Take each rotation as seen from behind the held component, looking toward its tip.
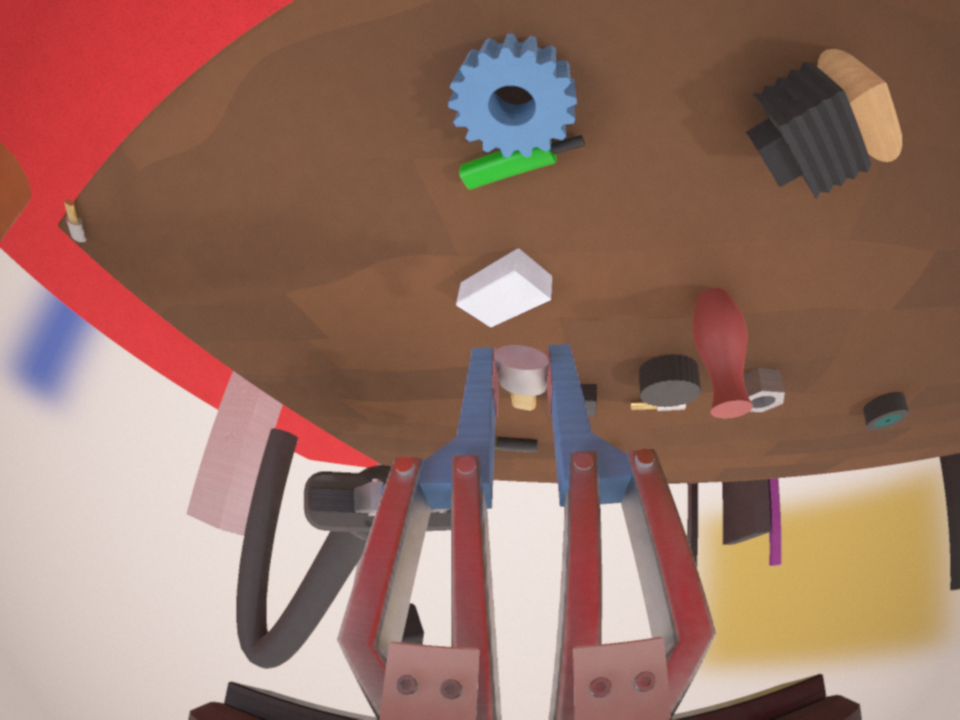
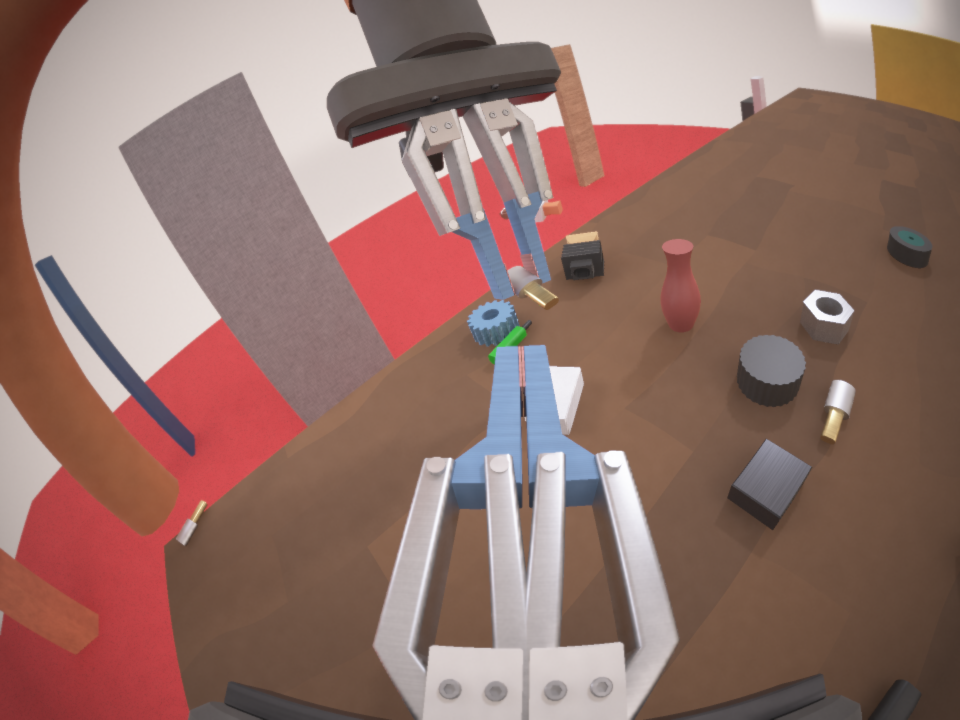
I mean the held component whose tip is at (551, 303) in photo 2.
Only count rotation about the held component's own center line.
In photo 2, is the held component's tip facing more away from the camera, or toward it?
Toward
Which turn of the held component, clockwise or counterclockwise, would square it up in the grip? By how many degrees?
13 degrees counterclockwise
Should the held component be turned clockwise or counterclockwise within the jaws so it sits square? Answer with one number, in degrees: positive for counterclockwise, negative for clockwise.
13
